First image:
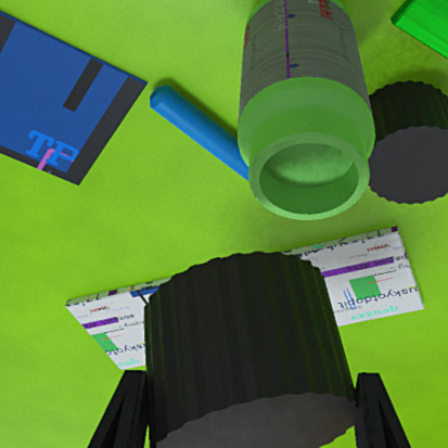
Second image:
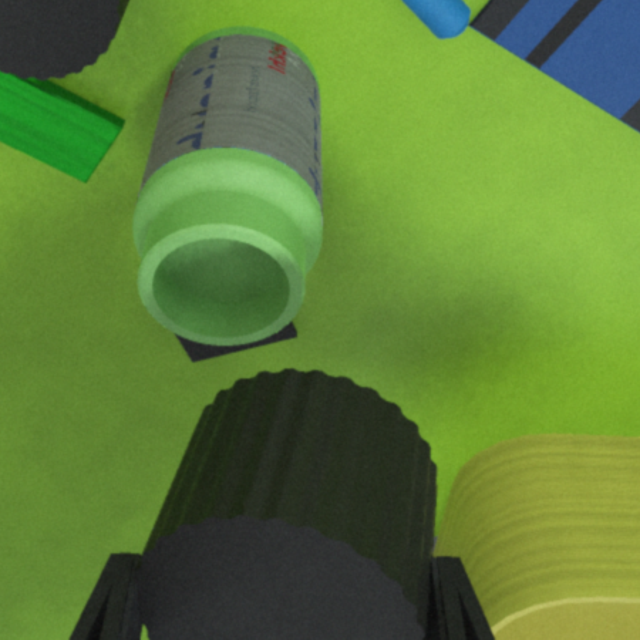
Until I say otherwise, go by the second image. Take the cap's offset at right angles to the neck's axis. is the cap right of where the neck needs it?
yes
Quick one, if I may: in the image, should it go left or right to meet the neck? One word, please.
left
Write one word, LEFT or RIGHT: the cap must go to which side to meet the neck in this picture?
LEFT
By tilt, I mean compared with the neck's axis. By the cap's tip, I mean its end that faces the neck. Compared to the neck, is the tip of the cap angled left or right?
Right.
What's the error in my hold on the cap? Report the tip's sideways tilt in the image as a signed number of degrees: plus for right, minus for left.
12°
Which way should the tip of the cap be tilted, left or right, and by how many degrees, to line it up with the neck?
Left, 12 degrees
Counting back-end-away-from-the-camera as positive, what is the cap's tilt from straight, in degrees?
-8 degrees
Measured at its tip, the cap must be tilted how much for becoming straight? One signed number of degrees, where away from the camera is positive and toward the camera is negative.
-8°
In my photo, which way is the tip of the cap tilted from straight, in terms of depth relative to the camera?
Away from the camera
